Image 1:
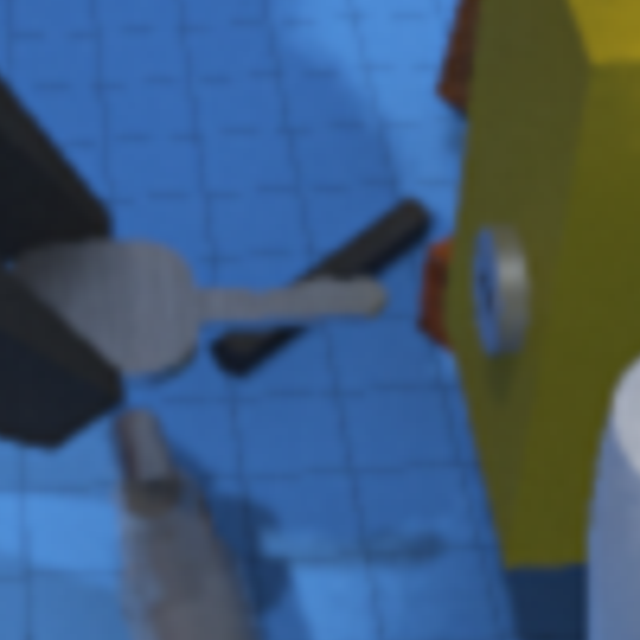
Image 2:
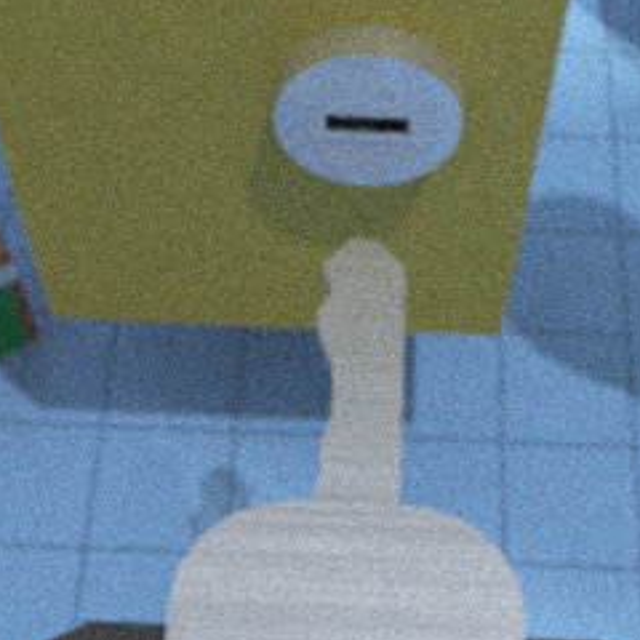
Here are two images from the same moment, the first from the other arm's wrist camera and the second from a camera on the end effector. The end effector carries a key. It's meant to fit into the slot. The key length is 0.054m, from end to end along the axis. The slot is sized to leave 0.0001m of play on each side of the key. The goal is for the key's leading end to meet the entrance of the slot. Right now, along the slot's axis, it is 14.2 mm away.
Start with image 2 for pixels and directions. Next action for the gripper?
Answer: It's lined up and straight, so guide it straight in.

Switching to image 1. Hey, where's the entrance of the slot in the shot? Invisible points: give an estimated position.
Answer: [487, 291]

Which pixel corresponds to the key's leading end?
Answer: [385, 297]

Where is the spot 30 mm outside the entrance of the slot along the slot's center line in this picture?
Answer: [273, 303]

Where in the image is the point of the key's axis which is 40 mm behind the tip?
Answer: [100, 313]

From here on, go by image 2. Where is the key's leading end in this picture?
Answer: [362, 246]

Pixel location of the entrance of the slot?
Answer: [367, 124]

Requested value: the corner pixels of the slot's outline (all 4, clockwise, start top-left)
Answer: [325, 114], [410, 118], [408, 134], [325, 130]

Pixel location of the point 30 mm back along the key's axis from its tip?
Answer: [349, 550]

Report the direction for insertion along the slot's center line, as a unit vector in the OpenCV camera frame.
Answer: [0.03, -0.89, 0.46]

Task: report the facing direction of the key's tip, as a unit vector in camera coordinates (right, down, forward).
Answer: [0.03, -0.89, 0.46]

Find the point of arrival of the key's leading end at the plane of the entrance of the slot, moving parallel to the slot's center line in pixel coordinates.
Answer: [367, 124]

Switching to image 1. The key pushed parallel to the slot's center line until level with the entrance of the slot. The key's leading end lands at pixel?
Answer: [487, 291]

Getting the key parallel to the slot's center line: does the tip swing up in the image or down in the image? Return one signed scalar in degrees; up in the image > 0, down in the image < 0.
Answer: 0
